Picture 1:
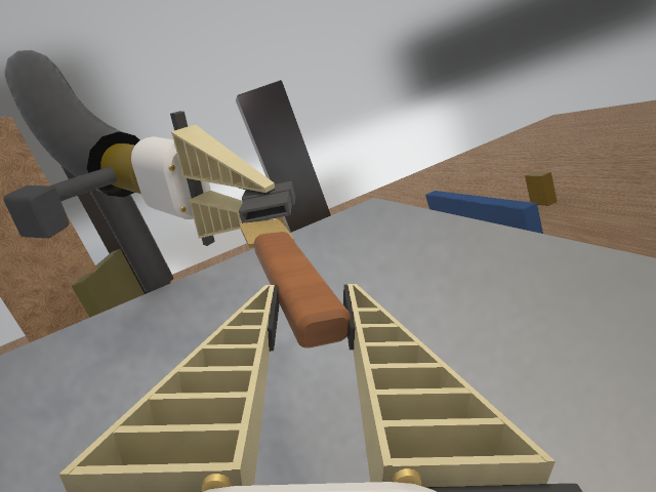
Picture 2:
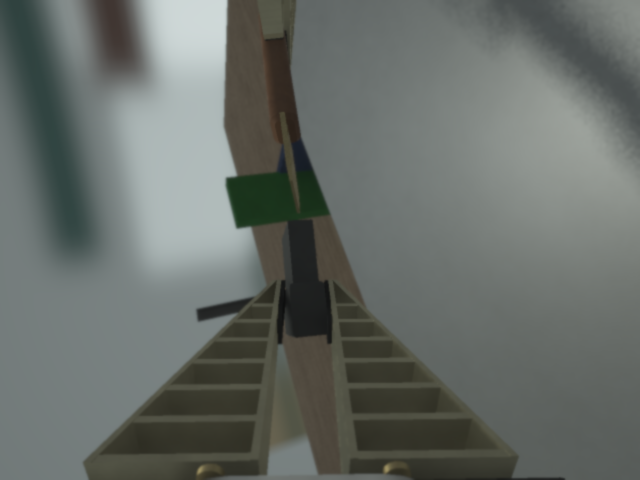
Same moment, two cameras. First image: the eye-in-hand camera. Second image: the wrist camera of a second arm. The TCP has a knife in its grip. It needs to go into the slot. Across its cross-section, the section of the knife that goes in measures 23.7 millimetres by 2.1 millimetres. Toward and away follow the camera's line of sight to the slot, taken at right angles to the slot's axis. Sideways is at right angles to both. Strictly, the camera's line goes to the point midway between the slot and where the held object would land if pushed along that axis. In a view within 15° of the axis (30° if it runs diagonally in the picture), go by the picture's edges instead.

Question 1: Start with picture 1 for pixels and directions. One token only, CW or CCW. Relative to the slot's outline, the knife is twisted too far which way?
CW
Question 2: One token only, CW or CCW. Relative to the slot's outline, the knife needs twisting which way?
CCW
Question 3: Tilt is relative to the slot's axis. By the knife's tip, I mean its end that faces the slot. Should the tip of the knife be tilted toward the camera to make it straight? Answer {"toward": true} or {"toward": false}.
{"toward": true}
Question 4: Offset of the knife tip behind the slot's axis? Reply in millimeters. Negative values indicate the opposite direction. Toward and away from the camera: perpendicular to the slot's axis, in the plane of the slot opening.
+1.5
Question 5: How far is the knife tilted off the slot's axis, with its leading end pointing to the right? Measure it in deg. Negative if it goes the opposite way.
-15.1
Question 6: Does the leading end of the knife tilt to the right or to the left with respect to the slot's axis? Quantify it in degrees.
left, 15.1 deg
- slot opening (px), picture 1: (264, 213)
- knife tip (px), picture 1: (259, 222)
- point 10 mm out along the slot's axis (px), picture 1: (262, 219)
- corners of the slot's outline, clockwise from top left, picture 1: (243, 214), (284, 205), (285, 212), (245, 220)
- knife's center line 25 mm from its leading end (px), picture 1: (267, 236)
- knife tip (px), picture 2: (295, 197)
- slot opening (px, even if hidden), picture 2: (295, 229)
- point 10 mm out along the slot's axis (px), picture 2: (293, 205)
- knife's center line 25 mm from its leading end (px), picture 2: (288, 151)
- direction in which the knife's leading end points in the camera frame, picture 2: [0.14, 0.86, -0.49]
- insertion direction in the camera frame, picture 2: [0.10, 0.97, -0.21]
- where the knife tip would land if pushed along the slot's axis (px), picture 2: (297, 228)
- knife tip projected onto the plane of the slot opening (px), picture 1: (261, 214)
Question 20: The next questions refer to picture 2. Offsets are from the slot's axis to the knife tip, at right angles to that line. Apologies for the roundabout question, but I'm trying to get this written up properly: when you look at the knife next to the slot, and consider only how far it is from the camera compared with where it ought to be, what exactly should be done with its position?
Move it farther from the camera
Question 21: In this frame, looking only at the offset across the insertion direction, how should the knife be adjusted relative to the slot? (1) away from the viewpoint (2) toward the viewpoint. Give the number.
1
